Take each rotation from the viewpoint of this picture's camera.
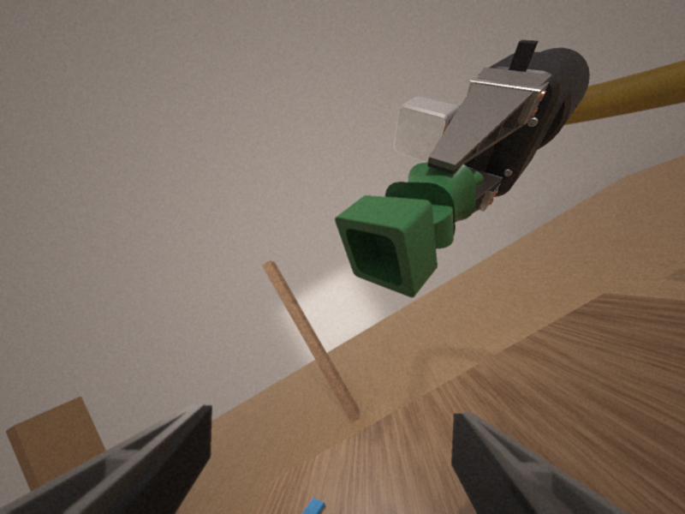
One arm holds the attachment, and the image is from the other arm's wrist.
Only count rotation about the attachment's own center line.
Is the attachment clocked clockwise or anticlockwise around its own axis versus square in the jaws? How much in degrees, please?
18.6 degrees anticlockwise
